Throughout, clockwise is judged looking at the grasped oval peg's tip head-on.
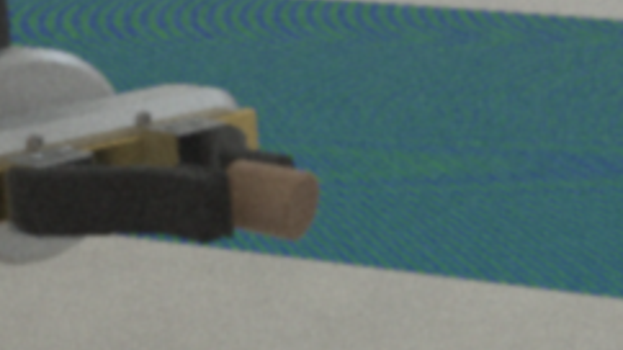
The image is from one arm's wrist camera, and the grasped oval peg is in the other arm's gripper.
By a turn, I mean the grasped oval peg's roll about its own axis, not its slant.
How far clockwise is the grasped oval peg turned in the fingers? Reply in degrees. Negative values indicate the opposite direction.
27
